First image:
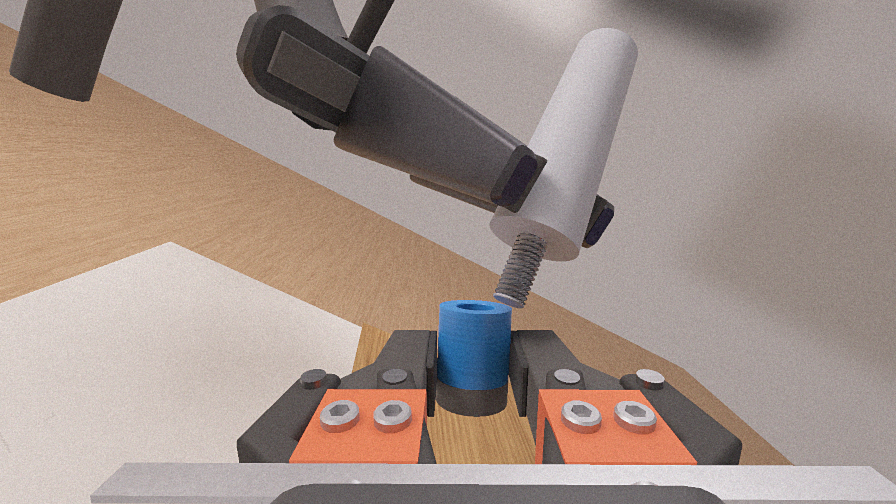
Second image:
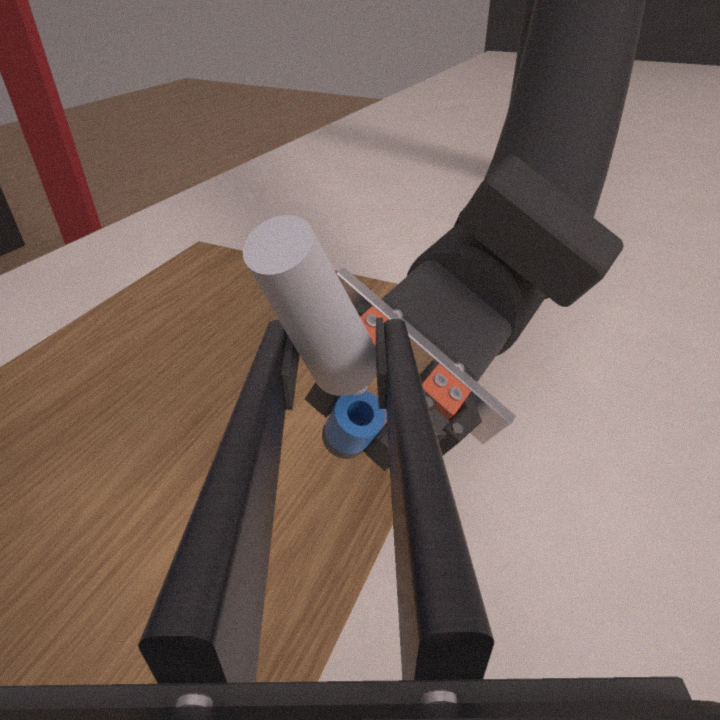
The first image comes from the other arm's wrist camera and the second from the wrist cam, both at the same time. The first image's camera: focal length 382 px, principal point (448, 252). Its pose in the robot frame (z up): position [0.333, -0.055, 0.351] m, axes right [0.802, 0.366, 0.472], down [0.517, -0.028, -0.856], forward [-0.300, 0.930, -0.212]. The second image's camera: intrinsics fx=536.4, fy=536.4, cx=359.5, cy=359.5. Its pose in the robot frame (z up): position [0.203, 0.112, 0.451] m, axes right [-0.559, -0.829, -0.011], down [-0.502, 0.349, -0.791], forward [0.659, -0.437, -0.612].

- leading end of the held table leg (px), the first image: (507, 302)
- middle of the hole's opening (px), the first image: (475, 306)
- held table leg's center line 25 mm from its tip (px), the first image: (543, 211)
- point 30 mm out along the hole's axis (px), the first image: (481, 186)
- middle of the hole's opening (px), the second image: (360, 412)
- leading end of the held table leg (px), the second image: (357, 384)
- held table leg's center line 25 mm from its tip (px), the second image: (338, 351)
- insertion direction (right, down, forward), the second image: [-0.25, 0.46, 0.85]
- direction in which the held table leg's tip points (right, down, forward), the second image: [0.23, 0.45, 0.86]
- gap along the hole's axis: 3 mm
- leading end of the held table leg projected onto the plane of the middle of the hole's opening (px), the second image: (355, 388)
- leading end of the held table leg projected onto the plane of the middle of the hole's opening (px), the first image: (507, 312)
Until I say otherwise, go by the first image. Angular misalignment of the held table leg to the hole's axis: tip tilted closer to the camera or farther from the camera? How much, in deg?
21 deg closer
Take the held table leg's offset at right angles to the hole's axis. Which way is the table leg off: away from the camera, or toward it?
toward
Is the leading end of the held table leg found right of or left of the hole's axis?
right
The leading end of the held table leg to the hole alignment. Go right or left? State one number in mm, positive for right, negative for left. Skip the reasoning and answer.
-8
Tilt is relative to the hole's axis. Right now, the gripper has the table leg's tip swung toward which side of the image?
Left
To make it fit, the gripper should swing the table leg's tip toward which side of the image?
Right
